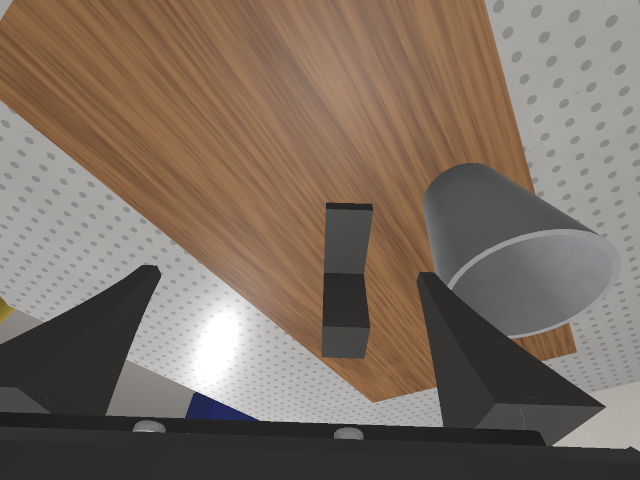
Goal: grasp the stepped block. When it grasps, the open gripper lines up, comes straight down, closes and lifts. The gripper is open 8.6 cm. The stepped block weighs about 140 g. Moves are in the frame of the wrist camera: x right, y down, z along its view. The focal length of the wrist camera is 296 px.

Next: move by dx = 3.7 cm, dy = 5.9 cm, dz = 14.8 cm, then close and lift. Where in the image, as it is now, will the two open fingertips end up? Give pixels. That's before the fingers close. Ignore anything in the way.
(300, 322) and (403, 325)

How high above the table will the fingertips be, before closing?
6.4 cm

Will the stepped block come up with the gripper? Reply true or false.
true

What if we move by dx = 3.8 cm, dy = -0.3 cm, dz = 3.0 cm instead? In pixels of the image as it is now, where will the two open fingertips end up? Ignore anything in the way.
(282, 256) and (482, 261)

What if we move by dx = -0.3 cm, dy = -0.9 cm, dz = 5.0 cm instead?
(206, 242) and (378, 246)

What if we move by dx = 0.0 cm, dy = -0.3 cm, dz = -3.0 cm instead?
(90, 269) and (461, 278)
